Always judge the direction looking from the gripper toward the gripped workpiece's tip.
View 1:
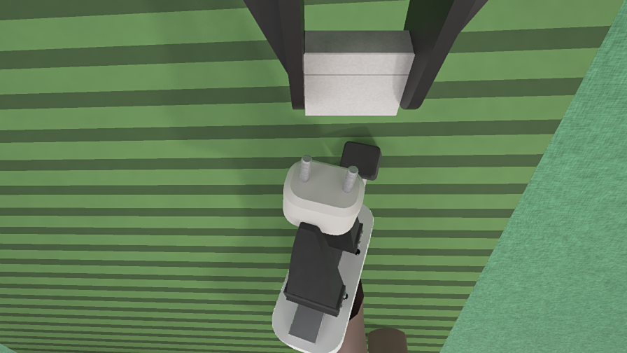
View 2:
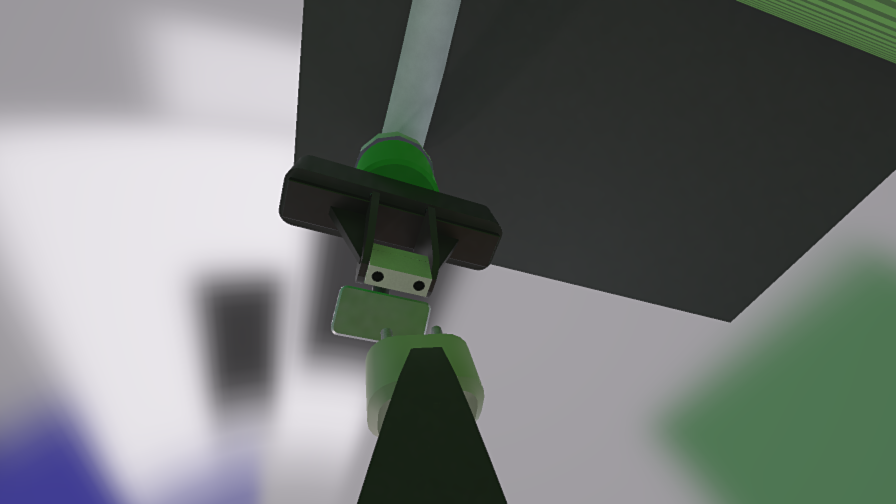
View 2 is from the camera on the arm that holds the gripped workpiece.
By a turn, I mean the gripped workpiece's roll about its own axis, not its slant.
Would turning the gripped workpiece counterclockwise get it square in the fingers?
yes

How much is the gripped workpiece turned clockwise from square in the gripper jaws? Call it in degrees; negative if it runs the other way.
6
